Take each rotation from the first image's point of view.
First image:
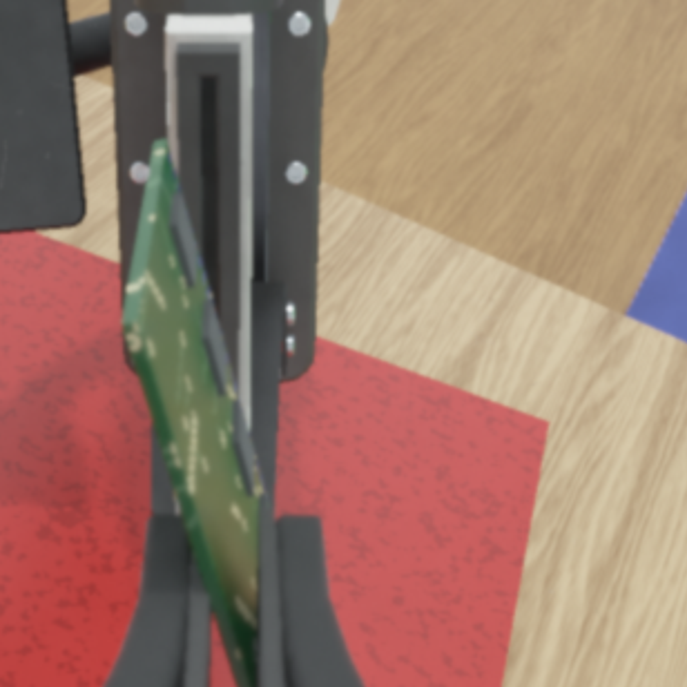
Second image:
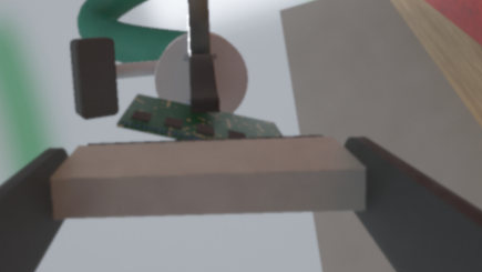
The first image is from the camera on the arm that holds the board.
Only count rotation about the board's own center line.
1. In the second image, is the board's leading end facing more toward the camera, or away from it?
toward
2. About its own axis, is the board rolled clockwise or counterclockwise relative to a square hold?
counterclockwise
